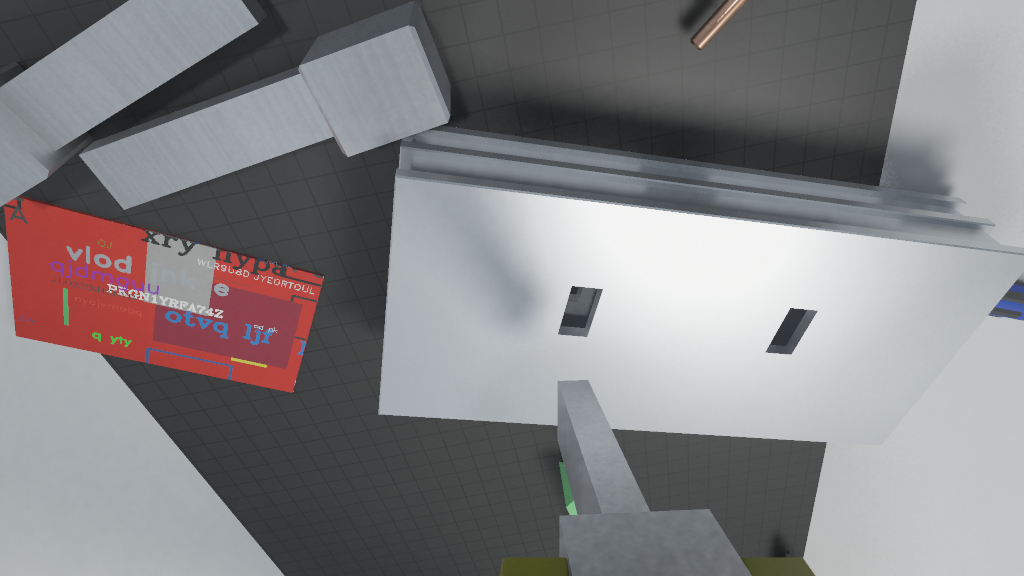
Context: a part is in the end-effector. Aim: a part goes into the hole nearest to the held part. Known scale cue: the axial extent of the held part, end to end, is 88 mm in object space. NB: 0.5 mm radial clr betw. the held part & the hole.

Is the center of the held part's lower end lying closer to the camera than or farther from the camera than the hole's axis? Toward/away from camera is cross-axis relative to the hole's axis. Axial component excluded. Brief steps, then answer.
Tip at x=572, y=410, hole at x=579, y=312
Gap along the axis ≈ 23.6 mm
Pushed straight in, it lands at x=559, y=346
Its miss has a component of 29.1 px farther from the camera
Scale that way ≈ 2.72 px/mm
Offset = 29.1 / 2.72 = 10.7 mm
Final answer: farther
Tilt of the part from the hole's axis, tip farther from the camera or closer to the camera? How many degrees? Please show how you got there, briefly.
If it were straight, the part would be seen about 49° from end-on
It's seen about 25° from end-on
Its rear end leans 49 - 25 = 24° closer to the camera, so its tip points farther from the camera
Final answer: 24° farther
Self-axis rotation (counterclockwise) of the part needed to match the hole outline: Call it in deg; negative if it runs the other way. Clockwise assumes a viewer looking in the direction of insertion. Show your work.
Across its tip, its midline runs from x=557, y=411 to x=587, y=410
Matched to the hole, that would run from x=557, y=408 to x=587, y=412
So it's rolled about 10° counterclockwise
Final answer: -10
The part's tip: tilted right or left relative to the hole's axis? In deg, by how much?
4° left
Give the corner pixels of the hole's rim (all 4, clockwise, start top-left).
x=571, y=285, x=603, y=289, x=587, y=337, x=557, y=334
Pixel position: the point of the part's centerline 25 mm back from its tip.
x=590, y=459
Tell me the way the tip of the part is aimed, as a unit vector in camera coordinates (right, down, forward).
[-0.05, -0.22, 0.97]
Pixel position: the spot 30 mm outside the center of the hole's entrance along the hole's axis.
x=600, y=395
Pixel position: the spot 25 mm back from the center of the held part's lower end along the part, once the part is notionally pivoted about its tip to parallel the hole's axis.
x=590, y=498
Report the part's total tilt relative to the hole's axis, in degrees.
25
